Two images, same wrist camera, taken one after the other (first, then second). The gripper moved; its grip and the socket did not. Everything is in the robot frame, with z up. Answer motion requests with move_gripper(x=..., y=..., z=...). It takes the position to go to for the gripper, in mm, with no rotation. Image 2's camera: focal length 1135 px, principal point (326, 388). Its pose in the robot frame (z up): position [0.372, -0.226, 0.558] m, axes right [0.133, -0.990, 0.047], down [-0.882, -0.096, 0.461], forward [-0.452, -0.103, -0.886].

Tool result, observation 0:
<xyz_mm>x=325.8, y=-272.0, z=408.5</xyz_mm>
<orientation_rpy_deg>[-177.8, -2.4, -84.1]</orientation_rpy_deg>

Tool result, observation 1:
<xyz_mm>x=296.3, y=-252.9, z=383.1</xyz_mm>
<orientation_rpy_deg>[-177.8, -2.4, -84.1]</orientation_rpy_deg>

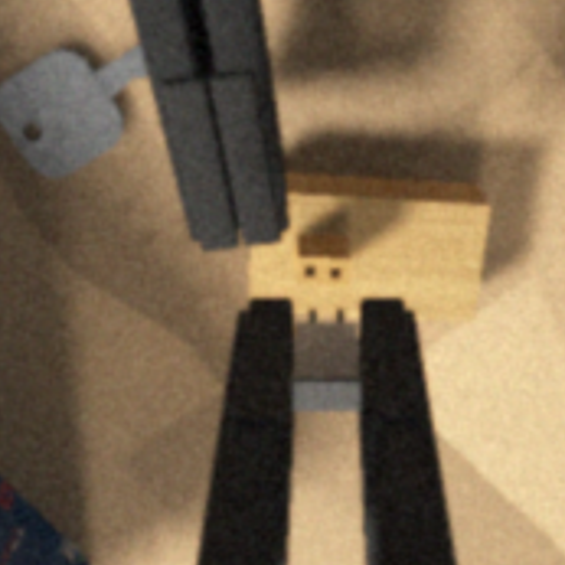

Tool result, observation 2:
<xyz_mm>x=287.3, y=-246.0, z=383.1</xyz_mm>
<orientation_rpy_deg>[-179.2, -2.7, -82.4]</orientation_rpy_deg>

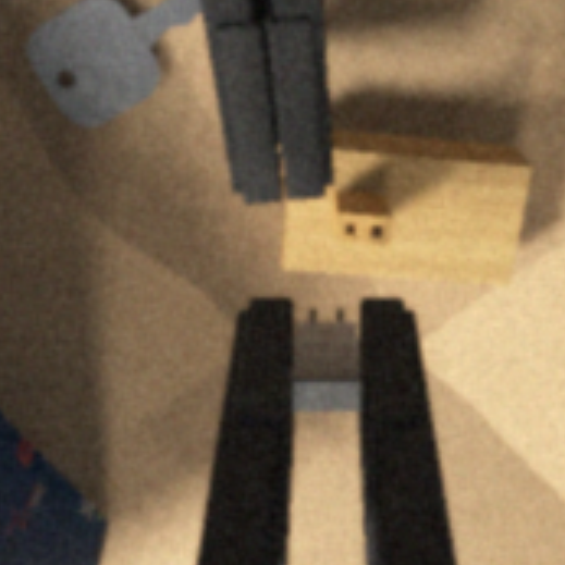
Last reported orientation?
[-179.2, -2.7, -82.4]
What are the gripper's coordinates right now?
x=287.3, y=-246.0, z=383.1
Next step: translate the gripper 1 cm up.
move_gripper(x=287.3, y=-246.0, z=393.1)
